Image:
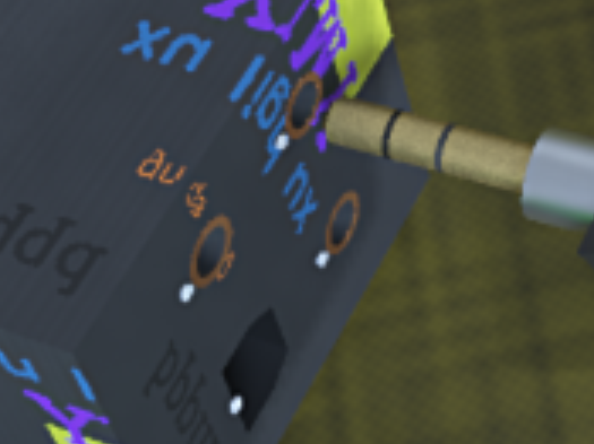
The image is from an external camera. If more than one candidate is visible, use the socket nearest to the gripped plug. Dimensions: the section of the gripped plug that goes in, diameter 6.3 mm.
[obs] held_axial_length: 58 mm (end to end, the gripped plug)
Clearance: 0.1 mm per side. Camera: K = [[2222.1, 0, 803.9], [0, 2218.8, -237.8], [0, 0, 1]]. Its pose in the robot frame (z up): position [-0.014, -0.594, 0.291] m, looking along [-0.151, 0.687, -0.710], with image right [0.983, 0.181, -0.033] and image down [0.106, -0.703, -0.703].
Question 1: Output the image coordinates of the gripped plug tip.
[330, 117]
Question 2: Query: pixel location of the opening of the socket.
[303, 105]
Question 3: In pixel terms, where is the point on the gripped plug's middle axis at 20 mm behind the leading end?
[469, 153]
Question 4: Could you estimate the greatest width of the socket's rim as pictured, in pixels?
51 px
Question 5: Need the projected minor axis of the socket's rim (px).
21 px
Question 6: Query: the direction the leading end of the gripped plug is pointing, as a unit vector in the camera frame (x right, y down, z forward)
[-0.95, -0.20, 0.24]
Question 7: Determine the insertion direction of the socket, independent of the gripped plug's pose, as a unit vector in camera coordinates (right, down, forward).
[-0.94, -0.22, 0.26]
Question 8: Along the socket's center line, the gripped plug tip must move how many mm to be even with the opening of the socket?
4.4 mm
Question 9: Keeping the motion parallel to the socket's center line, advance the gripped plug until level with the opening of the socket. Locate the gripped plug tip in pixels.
[301, 108]
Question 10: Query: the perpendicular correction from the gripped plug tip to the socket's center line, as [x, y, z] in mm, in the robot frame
[0.1, 0.6, 0.0]
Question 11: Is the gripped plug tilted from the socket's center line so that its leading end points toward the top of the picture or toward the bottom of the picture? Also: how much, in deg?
Down, 2 degrees
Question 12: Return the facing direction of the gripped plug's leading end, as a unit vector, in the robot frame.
[-0.99, 0.13, 0.00]
